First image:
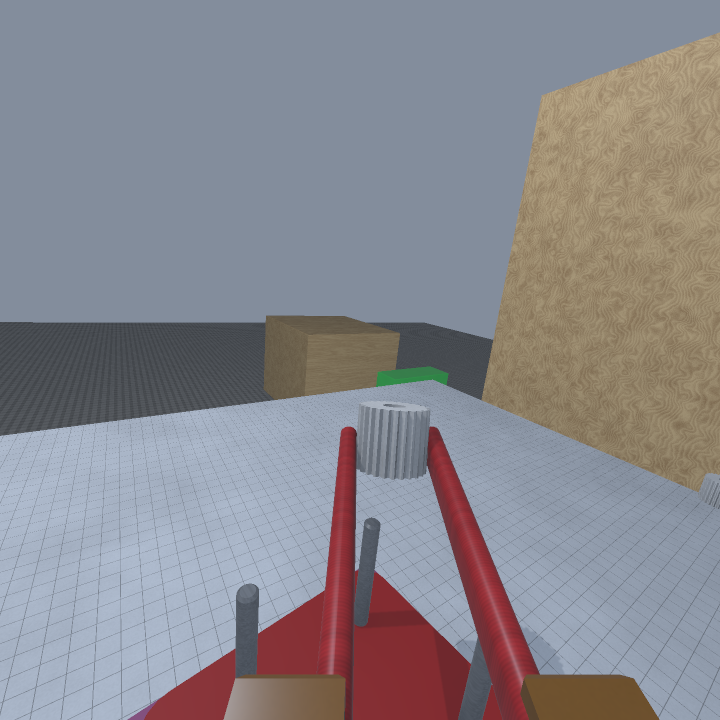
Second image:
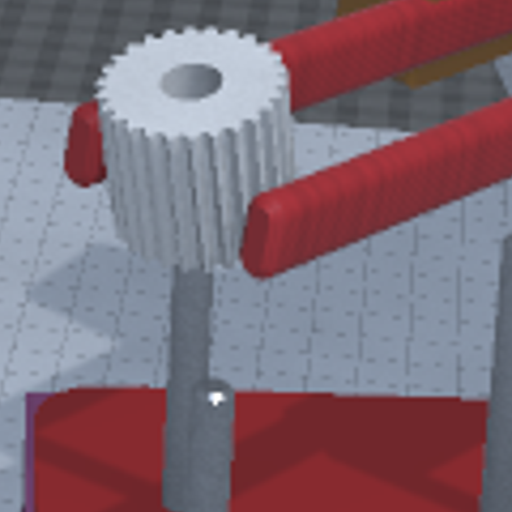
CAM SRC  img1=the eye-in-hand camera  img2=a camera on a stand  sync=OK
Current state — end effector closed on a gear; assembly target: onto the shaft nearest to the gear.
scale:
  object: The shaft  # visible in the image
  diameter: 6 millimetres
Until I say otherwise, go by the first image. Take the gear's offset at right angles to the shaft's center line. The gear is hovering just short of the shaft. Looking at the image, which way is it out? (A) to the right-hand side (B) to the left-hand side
A

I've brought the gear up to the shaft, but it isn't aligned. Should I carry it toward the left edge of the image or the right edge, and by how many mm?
The left edge, 4 mm

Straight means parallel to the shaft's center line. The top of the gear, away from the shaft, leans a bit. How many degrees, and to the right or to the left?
4° to the left

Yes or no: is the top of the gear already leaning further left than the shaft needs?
yes

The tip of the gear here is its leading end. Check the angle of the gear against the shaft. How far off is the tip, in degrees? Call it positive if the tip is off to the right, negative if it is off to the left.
+4°

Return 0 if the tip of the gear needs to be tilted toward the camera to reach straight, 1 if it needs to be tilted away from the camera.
1

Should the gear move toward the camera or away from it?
away
